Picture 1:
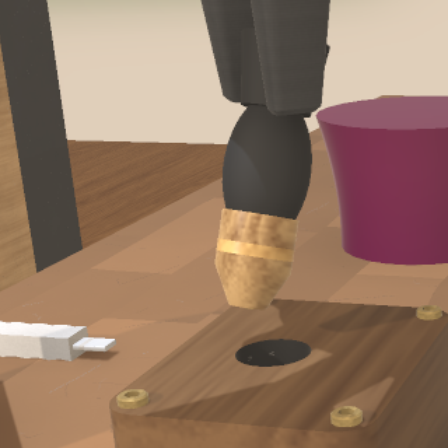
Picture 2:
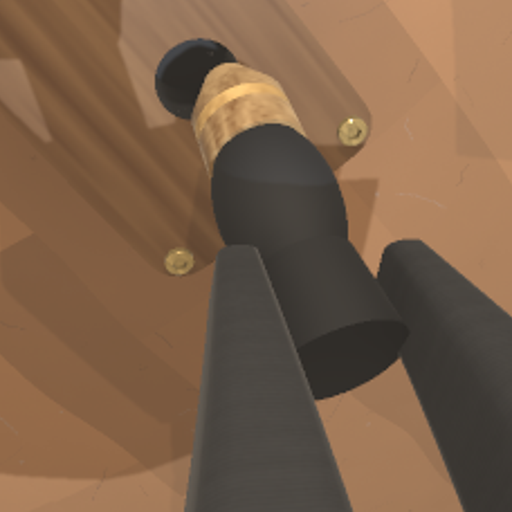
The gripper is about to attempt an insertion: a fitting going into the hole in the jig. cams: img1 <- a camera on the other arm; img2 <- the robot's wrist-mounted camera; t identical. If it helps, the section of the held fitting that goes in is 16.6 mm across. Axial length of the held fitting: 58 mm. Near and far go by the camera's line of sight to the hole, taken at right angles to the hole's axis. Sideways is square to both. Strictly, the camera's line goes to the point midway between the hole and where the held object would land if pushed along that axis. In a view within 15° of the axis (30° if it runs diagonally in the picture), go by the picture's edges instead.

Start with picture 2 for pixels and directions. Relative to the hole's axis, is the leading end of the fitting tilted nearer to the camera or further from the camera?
nearer

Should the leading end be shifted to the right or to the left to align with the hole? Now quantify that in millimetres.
4.7 mm left

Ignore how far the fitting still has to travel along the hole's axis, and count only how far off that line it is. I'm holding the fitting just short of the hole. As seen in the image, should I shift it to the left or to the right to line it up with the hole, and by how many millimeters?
To the left, 4.7 mm

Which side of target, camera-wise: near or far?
Near.

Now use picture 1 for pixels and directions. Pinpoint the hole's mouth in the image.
x=273, y=352

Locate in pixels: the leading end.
x=247, y=307

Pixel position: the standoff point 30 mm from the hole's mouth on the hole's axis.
x=262, y=220

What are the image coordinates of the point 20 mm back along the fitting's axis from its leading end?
x=260, y=216

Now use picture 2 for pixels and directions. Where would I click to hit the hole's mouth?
x=198, y=80

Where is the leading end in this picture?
x=226, y=81

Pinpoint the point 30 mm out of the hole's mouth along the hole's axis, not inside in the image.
x=221, y=146

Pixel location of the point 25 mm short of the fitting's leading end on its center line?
x=267, y=180

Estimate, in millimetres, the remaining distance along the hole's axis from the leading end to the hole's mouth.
10.5 mm

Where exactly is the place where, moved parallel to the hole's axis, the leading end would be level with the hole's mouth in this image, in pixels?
x=217, y=62

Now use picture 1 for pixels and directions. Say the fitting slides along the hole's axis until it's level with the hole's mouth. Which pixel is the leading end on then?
x=251, y=351

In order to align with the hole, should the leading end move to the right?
yes

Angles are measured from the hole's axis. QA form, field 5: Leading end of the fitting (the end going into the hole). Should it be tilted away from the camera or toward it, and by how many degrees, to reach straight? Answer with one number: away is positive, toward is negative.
15°
